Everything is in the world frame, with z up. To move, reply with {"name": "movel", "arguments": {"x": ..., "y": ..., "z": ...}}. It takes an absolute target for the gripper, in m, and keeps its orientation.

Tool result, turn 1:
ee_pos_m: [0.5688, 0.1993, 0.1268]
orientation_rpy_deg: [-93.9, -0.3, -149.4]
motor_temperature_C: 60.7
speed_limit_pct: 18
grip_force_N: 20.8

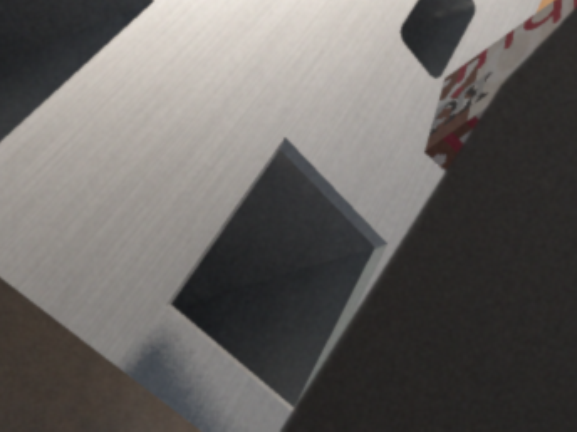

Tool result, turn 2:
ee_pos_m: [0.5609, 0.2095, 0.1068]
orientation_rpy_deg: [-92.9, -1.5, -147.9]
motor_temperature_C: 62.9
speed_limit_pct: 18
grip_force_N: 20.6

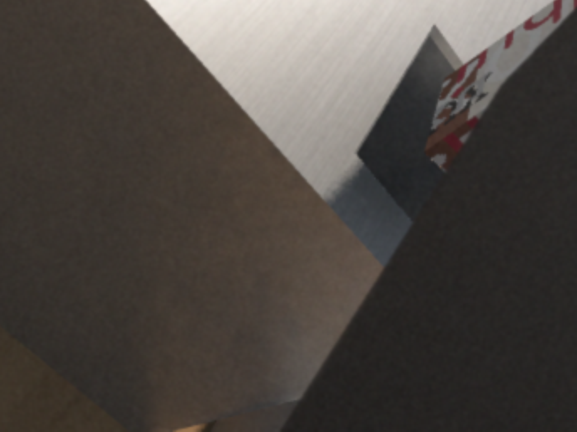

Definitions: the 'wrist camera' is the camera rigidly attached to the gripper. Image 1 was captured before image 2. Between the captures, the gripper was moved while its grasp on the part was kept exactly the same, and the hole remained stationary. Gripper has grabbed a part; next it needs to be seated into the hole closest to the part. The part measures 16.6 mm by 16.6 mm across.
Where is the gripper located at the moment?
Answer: [0.5609, 0.2095, 0.1068]
